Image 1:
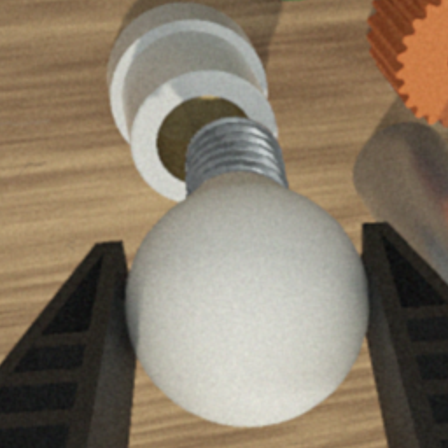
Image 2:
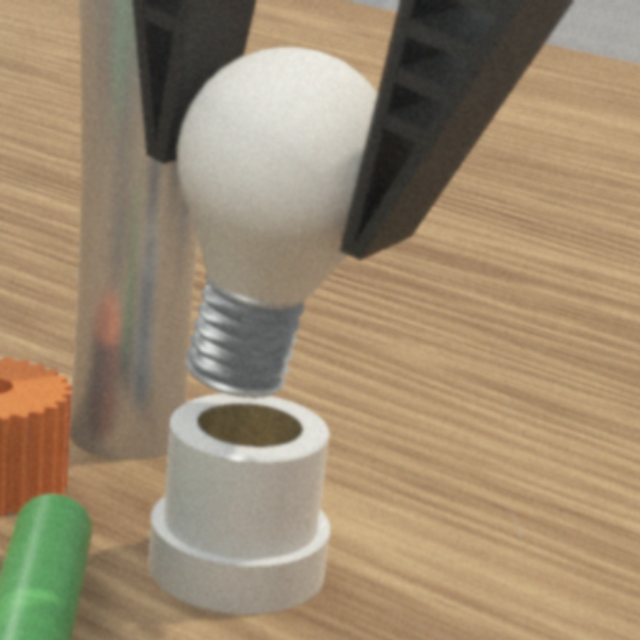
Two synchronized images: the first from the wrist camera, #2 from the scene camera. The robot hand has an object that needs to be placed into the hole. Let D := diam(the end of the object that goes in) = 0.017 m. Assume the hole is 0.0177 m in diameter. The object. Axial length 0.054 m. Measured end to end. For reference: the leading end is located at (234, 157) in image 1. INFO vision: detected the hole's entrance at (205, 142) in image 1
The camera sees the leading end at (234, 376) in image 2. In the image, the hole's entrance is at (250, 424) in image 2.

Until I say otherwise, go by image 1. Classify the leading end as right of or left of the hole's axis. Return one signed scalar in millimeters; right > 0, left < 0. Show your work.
Leading end at (234, 157), hole at (205, 142)
Gap along the axis ≈ 7.7 mm
Pushed straight in, it lands at (225, 136)
Its miss has a component of 20.9 px right
Scale that way ≈ 5.62 px/mm
Offset = 20.9 / 5.62 = 3.7 mm
=> 3.7

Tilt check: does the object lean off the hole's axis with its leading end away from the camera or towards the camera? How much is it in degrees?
1° towards

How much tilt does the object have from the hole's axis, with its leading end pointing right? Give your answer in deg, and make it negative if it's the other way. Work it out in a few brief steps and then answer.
Leading end at (234, 157)
50 mm back along its center line: (254, 369)
If it were straight, that would be at (306, 346)
The difference has a component of 56.6 px left
At about 7.71 px/mm, that's 56.6 / 7.71 = 7.3 mm
Its tail end leans asin(7.3 / 50) = 8° that way, so its leading end points right
=> 8

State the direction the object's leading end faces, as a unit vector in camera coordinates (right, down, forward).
[-0.11, -0.70, 0.71]

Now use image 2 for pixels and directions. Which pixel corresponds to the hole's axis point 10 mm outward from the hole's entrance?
(255, 368)

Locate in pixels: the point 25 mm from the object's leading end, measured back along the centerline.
(269, 235)

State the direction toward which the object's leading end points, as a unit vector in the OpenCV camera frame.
[-0.25, 0.88, 0.41]

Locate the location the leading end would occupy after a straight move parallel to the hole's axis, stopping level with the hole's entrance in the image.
(230, 418)

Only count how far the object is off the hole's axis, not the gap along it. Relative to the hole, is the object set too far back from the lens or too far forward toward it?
Too far back from the lens, 1.6 mm.

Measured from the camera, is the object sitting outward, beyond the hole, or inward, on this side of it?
Outward
